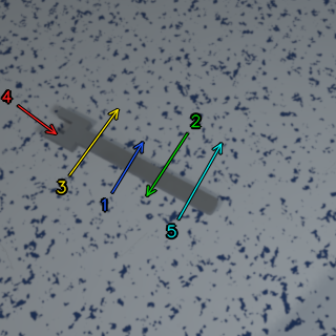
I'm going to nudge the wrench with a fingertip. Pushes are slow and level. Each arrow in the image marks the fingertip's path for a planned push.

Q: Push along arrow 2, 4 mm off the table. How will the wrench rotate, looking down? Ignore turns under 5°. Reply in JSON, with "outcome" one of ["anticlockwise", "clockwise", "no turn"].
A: {"outcome": "clockwise"}
